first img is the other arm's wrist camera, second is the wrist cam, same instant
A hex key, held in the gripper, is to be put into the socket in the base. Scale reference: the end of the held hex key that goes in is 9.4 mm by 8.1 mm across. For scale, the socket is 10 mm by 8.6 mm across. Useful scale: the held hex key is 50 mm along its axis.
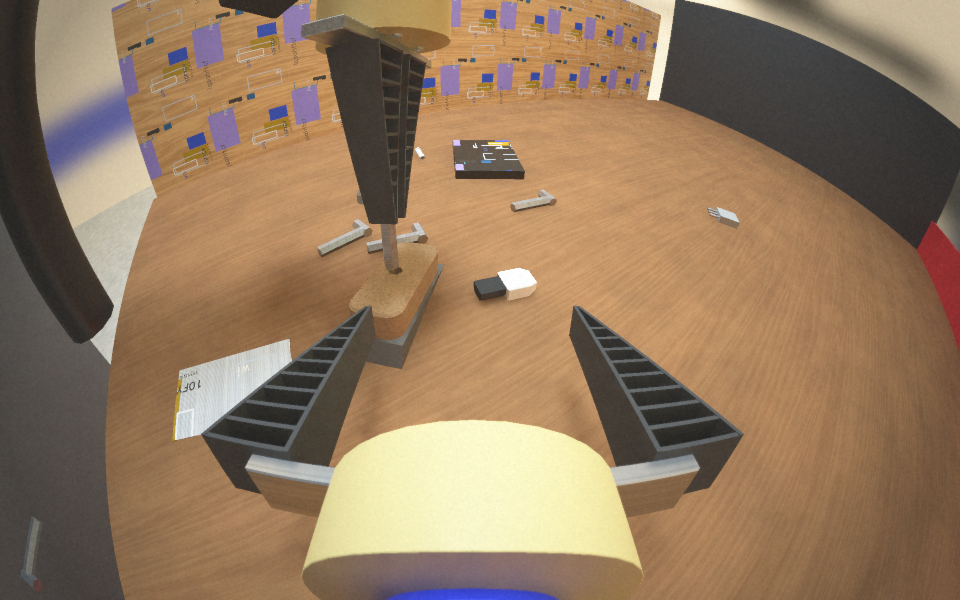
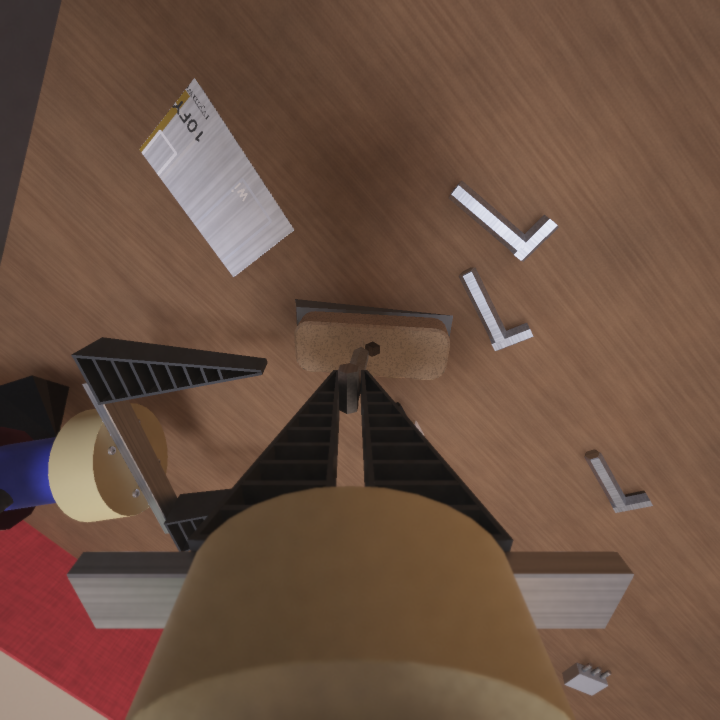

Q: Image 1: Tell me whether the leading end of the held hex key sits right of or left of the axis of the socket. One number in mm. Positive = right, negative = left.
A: -1.9
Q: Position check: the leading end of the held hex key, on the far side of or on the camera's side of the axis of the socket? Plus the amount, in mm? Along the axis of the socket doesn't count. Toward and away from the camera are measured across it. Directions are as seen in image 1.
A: camera's side, 5.4 mm
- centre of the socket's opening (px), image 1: [395, 270]
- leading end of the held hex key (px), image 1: [392, 267]
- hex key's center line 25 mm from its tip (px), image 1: [388, 230]
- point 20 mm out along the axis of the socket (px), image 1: [393, 242]
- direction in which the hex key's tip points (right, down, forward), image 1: [-0.03, 0.81, 0.59]
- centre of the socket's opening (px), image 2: [372, 349]
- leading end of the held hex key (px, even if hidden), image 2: [361, 353]
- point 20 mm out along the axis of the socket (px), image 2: [369, 366]
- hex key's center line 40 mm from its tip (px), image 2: [350, 393]
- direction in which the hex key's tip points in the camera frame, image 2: [0.15, -0.46, 0.87]
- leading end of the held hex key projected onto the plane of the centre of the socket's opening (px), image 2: [362, 349]
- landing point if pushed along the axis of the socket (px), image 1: [392, 275]
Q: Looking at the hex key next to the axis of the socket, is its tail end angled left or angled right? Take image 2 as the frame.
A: left
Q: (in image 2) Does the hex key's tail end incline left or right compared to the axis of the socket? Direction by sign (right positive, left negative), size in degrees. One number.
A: -2
